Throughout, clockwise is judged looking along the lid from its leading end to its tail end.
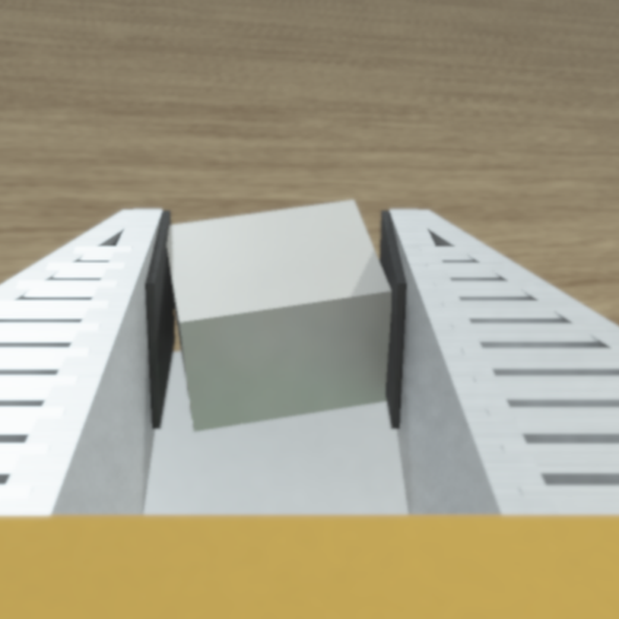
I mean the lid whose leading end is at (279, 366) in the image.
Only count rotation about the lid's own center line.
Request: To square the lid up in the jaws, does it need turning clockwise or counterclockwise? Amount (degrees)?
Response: counterclockwise, 10°
